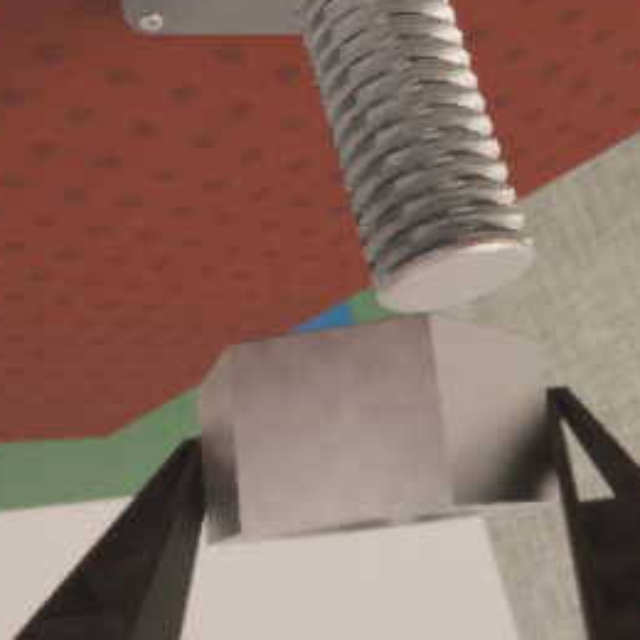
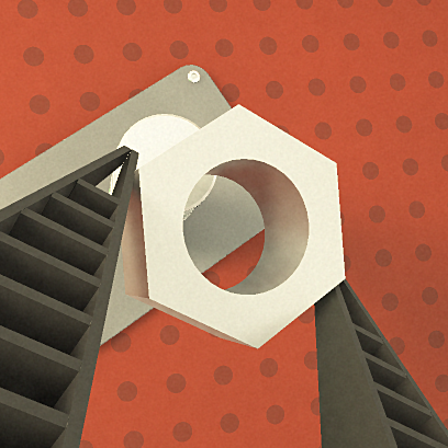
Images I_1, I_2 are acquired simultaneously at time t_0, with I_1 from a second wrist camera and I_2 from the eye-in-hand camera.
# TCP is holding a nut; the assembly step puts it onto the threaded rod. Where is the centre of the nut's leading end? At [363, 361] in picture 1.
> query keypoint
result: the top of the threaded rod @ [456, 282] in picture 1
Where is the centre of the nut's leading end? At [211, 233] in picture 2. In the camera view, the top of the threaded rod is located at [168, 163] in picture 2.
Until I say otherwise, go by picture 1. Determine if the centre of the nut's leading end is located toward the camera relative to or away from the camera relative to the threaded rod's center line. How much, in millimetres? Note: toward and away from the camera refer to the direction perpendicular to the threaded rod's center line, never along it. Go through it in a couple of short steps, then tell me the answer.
Picture 1: leading end at [363, 361], threaded rod at [456, 282]
Picture 2: leading end at [211, 233], threaded rod at [168, 163]
Let g be the gap along the axis, d the offset away from picture 1's camera, and s the offset to the right in picture 1
s ≈ -15.1 mm
In picture 1 it looks 6.1 mm out along the axis: 0.95 g + 0.3 d + 0.02 s = 6.1
In picture 2 it looks -8.4 mm out along the axis: 0.25 g + 0.97 d + 0.02 s = -8.4
Solving: g = 10.2 mm, d = -11.0 mm
So: Toward, 11.0 mm

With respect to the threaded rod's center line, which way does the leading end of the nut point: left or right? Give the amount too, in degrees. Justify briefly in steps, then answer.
Leading end at [363, 361]
20 mm back along its center line: [380, 520]
If it were straight, that would be at [404, 515]
The difference has a component of 25.0 px left
At about 8.2 px/mm, that's 25.0 / 8.2 = 3.0 mm
Its tail end leans asin(3.0 / 20) = 9° that way, so its leading end points right
So: Right, 9 degrees

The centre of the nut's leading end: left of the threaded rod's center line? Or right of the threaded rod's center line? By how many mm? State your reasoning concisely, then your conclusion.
Leading end at [363, 361], threaded rod at [456, 282]
Gap along the axis ≈ 10.2 mm
Pushed straight on, it lands at [343, 288]
Its miss has a component of 110.6 px left
Scale that way ≈ 7.32 px/mm
Offset = 110.6 / 7.32 = 15.1 mm
So: Left, 15.1 mm

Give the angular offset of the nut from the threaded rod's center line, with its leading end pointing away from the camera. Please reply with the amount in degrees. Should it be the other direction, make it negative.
-1
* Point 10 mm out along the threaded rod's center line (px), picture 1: [477, 347]
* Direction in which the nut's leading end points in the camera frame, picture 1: [-0.12, -0.96, 0.25]
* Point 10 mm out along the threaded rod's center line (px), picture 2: [174, 152]
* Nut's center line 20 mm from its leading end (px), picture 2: [247, 227]
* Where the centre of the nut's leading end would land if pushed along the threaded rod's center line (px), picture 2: [202, 238]

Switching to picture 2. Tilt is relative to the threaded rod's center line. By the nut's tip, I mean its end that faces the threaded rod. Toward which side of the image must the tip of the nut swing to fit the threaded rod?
Right
